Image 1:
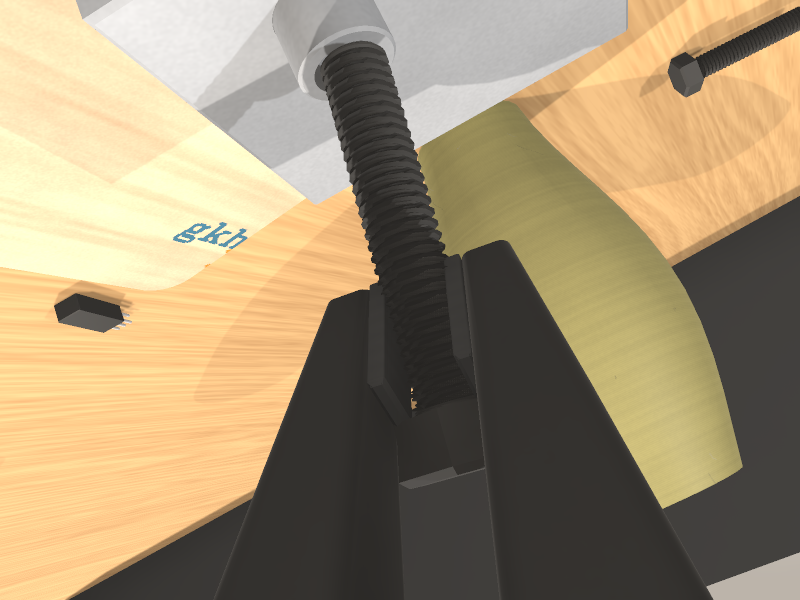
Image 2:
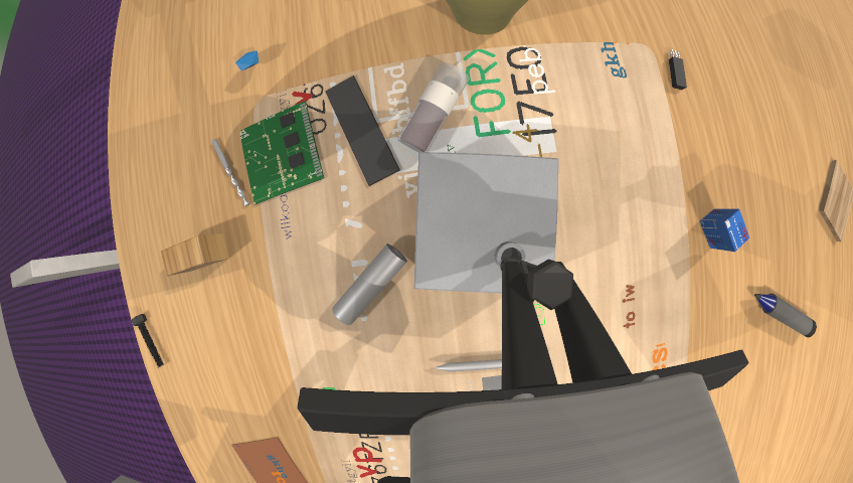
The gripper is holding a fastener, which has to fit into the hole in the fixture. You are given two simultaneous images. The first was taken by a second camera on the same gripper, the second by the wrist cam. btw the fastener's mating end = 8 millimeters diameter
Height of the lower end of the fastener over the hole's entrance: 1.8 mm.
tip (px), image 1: (353, 62)
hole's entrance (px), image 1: (349, 67)
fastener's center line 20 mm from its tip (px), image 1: (399, 221)
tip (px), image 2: (509, 265)
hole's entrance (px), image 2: (511, 258)
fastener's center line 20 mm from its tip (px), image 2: (524, 273)
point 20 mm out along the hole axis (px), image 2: (518, 264)
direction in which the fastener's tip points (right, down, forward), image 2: [-0.05, -0.06, 1.00]
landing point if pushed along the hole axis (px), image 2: (508, 265)
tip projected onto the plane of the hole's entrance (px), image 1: (347, 50)

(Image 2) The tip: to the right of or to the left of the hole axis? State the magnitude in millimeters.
1.1 mm left

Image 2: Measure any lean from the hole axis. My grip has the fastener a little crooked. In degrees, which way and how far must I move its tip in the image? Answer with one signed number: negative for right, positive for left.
-9°

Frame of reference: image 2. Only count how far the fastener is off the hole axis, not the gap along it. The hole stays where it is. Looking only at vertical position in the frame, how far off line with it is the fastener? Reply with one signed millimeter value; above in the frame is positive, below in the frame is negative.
-3.0 mm

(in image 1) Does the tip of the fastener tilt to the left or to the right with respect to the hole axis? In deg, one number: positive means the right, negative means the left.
9

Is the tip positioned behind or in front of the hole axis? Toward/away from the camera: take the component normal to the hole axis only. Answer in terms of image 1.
in front

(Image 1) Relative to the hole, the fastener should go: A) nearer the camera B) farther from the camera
B
